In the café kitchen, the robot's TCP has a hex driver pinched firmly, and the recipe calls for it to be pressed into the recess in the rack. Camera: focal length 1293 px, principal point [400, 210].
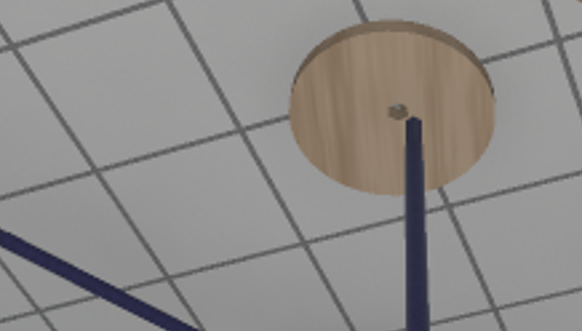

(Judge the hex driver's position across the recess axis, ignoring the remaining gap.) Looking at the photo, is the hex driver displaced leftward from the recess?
No
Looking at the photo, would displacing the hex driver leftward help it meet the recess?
Yes
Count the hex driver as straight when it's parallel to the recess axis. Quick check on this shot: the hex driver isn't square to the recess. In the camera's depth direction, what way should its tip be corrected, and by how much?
Toward the camera, 14.0°
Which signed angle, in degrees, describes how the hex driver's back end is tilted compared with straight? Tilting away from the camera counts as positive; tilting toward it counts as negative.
-14.0°
